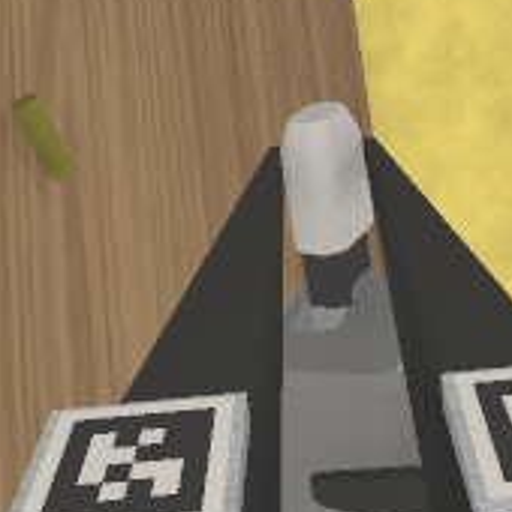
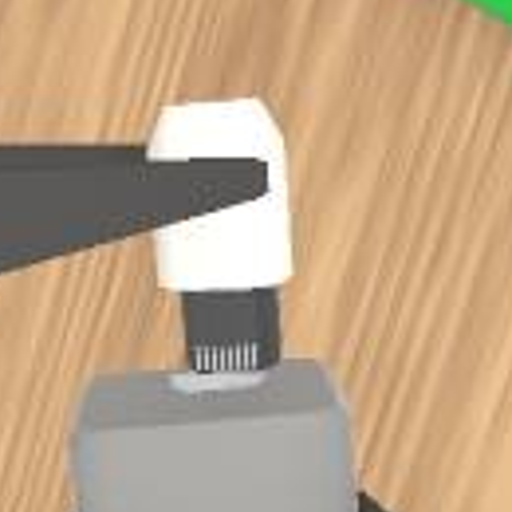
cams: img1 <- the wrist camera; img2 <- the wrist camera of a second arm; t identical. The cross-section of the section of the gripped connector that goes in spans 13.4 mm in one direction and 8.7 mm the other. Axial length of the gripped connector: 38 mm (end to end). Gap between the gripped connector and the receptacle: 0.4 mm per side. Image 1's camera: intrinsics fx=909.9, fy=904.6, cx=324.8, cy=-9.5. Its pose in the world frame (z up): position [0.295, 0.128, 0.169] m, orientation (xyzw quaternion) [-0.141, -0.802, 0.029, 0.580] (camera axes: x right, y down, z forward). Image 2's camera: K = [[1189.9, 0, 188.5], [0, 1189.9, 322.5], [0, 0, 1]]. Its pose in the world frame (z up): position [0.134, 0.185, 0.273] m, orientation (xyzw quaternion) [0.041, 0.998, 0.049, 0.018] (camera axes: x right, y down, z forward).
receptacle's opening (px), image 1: (322, 312)
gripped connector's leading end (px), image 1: (344, 291)
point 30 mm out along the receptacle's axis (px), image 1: (305, 171)
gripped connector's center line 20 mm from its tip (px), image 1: (329, 198)
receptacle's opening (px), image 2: (218, 379)
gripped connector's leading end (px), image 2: (232, 365)
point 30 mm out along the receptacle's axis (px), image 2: (201, 181)
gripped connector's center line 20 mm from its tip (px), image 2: (221, 229)
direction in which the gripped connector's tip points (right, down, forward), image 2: [0.09, 0.97, 0.21]
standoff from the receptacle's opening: 3.4 mm
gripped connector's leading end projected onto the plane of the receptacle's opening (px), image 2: (234, 387)
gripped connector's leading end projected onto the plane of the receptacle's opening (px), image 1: (346, 307)
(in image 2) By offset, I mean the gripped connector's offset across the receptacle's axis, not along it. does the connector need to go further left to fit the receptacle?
yes
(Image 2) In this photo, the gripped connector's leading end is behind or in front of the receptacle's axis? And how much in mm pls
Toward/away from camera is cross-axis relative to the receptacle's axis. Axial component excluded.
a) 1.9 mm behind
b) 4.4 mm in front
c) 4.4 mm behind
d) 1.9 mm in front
b
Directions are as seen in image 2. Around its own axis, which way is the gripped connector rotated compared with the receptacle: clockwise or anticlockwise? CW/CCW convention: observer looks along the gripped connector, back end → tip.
clockwise
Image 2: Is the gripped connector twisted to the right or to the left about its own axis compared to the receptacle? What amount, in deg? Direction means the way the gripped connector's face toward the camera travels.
left, 13°
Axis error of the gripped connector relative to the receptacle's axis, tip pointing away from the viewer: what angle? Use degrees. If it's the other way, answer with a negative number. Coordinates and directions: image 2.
-2
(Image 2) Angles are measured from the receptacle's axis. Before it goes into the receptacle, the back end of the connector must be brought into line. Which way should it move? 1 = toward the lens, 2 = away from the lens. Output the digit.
1
